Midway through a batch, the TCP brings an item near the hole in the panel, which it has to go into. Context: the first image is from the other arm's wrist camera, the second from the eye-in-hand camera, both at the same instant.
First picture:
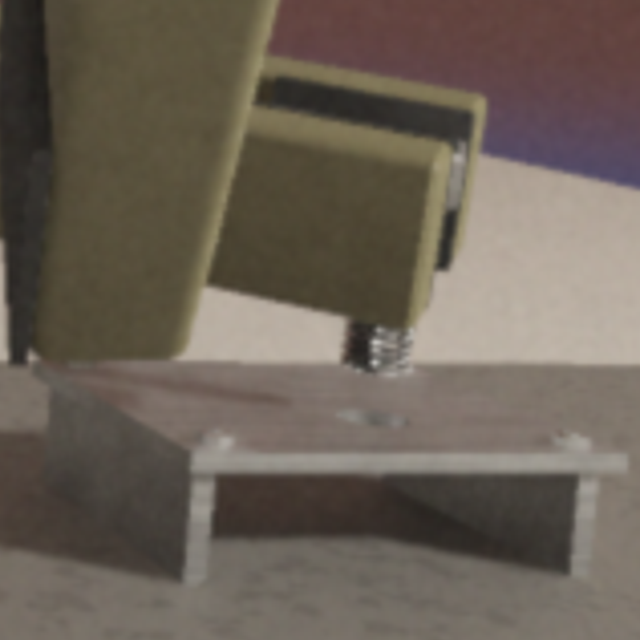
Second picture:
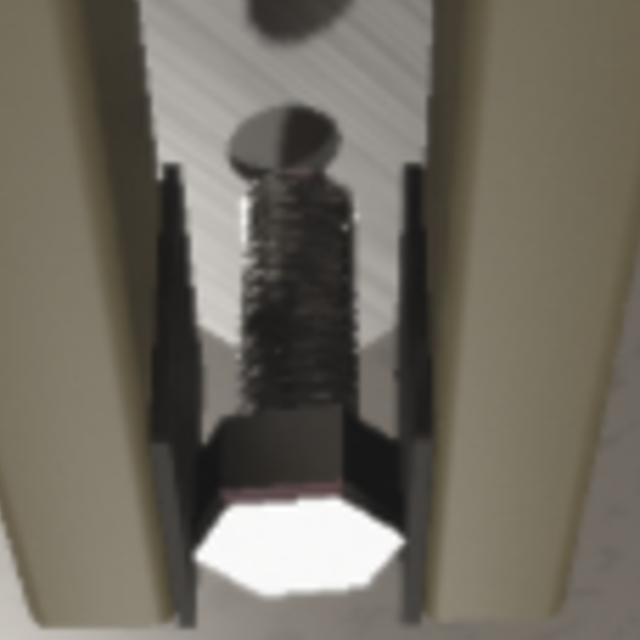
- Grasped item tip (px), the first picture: [373, 364]
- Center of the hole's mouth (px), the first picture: [374, 418]
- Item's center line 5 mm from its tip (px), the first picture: [378, 331]
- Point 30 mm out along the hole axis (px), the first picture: [393, 206]
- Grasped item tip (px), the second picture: [299, 201]
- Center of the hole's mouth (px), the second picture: [284, 147]
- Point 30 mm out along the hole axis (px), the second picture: [350, 414]
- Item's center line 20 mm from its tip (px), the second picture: [299, 400]
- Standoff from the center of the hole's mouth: 7.5 mm
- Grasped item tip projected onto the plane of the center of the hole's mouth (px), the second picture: [283, 140]
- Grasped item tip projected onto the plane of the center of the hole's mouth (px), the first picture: [368, 417]
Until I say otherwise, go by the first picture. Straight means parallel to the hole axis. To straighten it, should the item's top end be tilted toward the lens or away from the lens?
Away from the lens, 11 degrees.
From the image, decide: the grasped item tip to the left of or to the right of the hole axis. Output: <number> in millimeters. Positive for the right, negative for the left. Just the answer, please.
-0.8
